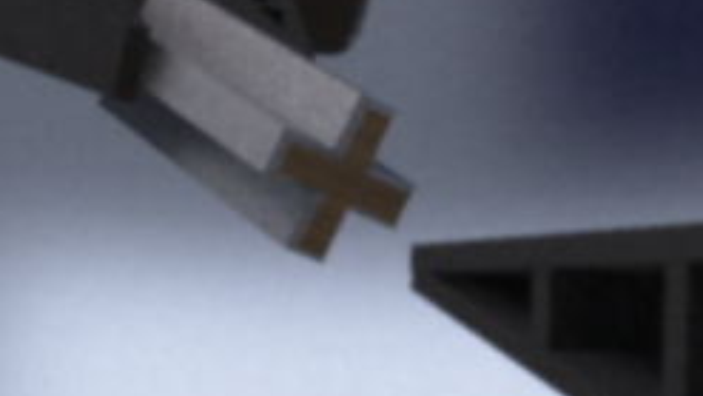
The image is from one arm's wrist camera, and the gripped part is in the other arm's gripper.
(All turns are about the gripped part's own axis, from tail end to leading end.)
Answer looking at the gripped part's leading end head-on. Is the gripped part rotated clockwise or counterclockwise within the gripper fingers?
Clockwise

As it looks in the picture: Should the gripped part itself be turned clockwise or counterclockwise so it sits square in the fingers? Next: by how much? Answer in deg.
Counterclockwise, 14°

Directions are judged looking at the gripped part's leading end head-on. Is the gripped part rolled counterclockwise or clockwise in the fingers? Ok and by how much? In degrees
Clockwise, 14°
